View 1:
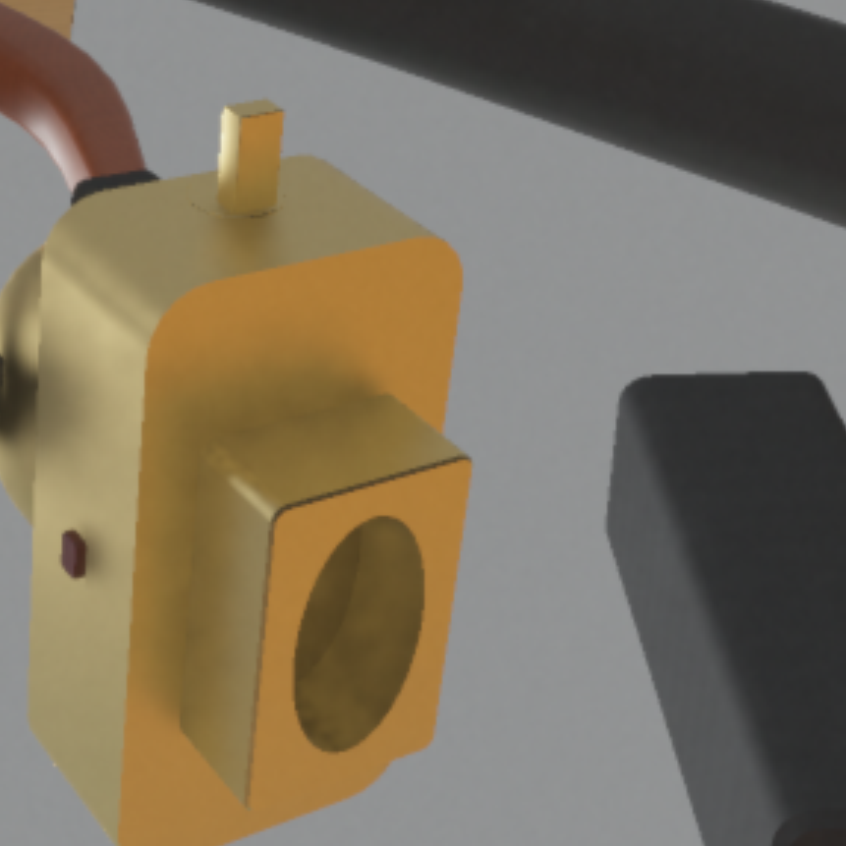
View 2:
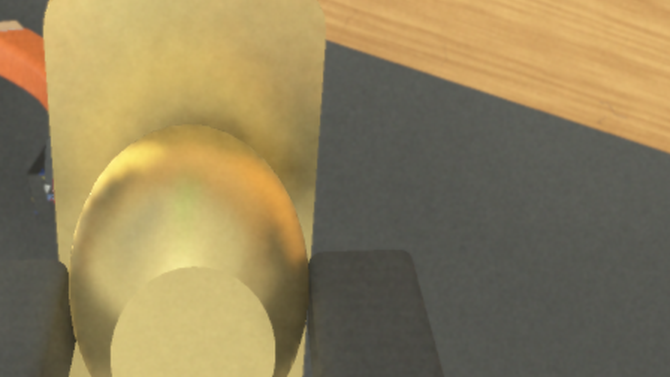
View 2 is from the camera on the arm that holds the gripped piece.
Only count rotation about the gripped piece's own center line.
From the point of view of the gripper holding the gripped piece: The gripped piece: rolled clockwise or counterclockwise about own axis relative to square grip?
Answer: clockwise
